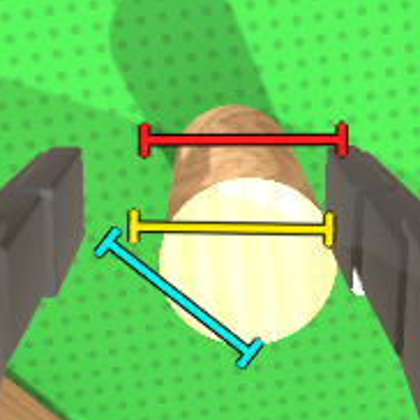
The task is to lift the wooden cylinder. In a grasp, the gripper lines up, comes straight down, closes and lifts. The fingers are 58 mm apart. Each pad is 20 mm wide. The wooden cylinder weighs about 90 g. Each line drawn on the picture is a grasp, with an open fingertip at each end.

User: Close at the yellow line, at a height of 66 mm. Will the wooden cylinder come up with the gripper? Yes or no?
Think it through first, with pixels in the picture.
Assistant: Open fingertips: (133, 226) and (329, 229)
Way in: clear.
The fingers overlap it by 21 mm from their tips.
Width at the pads: 46 mm
Once gripped, the pads press on it head-on.
Weight: about 90 g
Center of mass: (239, 202), 1 mm horizontally from the middle of where it's gripped
The pads can hold that.
Answer: Yes
